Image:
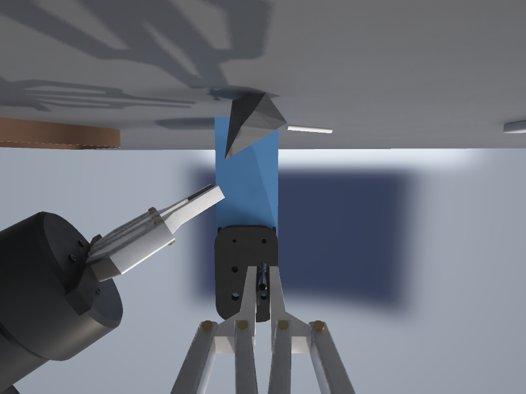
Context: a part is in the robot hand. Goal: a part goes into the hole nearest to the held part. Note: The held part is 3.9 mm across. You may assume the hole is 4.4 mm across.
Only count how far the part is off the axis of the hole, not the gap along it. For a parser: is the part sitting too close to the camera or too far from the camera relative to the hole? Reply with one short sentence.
It is too close to the camera.
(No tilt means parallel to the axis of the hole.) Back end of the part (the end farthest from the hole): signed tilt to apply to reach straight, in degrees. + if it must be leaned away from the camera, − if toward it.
10.2°
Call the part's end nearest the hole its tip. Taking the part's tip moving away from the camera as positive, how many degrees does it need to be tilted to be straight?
-10.2°
